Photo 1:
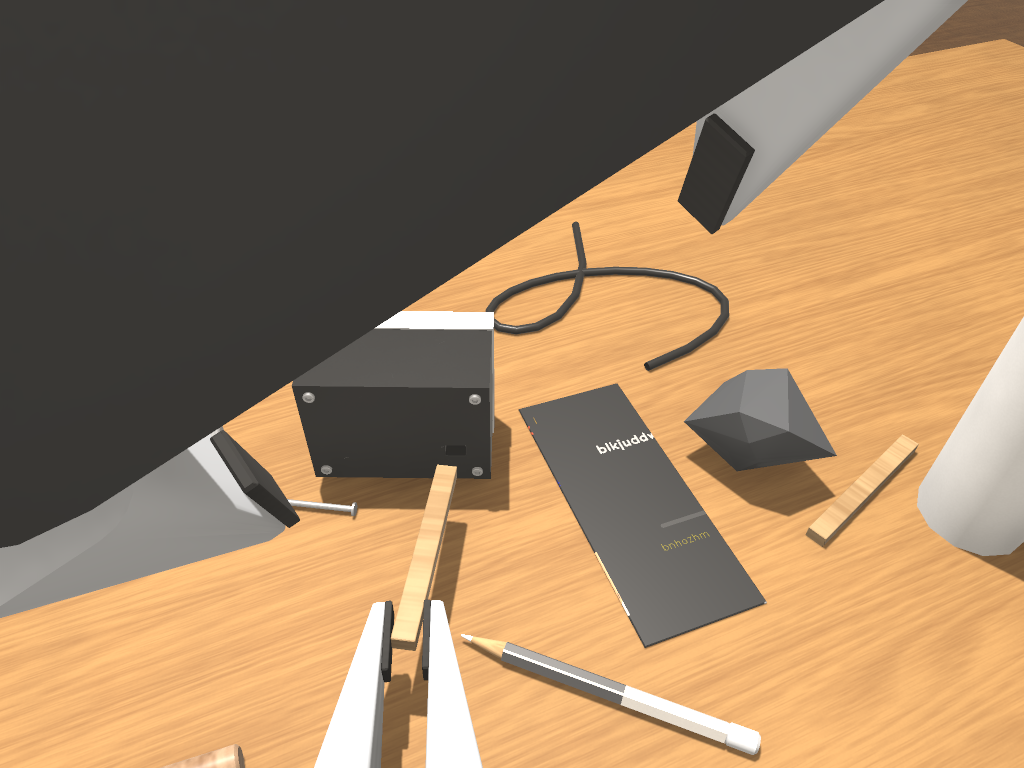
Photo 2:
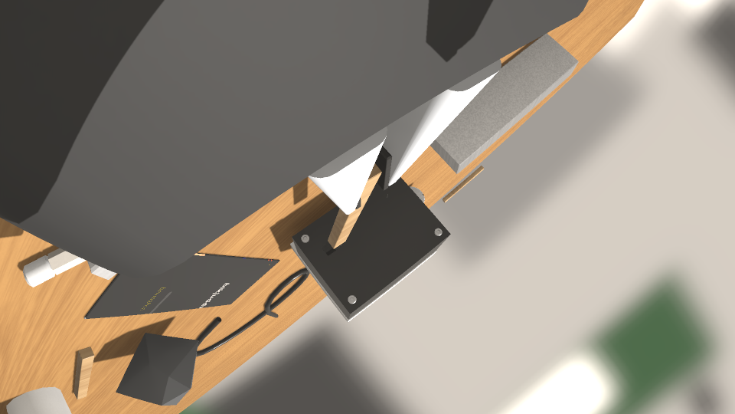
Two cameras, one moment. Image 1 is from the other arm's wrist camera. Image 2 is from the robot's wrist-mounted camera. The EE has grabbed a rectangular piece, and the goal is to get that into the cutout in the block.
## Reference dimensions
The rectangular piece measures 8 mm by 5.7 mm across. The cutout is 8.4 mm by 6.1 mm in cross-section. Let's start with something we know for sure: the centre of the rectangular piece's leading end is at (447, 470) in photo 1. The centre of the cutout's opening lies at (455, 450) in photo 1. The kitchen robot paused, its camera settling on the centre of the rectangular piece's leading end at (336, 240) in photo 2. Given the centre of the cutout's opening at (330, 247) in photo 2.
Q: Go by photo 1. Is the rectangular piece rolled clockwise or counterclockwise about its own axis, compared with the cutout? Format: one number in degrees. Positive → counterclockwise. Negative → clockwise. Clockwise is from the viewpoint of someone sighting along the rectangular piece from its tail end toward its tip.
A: -1

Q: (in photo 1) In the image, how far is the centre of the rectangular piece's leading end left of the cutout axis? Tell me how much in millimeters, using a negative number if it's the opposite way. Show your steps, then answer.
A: Tip at (447, 470), cutout at (455, 450)
Gap along the axis ≈ 11.8 mm
Pushed straight in, it lands at (449, 447)
Its miss has a component of 6.6 px left
Scale that way ≈ 2.49 px/mm
Offset = 6.6 / 2.49 = 2.7 mm
So: 2.7

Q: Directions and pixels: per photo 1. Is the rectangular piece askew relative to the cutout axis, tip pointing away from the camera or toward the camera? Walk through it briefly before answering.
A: If it were straight, the rectangular piece would be seen about 51° from end-on
It's seen about 47° from end-on
Its tail end leans 51 - 47 = 4° toward the camera, so its tip points away from the camera
So: away
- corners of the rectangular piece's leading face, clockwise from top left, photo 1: (437, 464), (457, 466), (457, 476), (437, 474)
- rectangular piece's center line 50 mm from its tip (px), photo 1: (420, 575)
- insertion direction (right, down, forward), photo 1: [0.01, -0.69, 0.72]
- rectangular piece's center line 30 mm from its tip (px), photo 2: (345, 220)
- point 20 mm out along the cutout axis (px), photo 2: (330, 235)
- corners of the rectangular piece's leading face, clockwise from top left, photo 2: (327, 240), (339, 232), (345, 241), (333, 249)
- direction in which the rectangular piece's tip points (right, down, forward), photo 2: [-0.21, 0.39, 0.90]
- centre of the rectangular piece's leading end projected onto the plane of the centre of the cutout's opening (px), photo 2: (336, 247)

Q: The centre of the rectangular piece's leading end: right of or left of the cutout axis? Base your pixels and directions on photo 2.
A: right

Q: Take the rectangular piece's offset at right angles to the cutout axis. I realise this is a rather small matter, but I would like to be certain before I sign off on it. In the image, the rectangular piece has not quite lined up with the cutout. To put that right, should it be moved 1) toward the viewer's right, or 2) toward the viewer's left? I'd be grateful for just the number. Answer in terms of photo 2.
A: 2

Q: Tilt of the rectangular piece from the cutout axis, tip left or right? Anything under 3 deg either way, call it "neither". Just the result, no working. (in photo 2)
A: left

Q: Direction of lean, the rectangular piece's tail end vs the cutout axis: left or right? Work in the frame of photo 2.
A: right
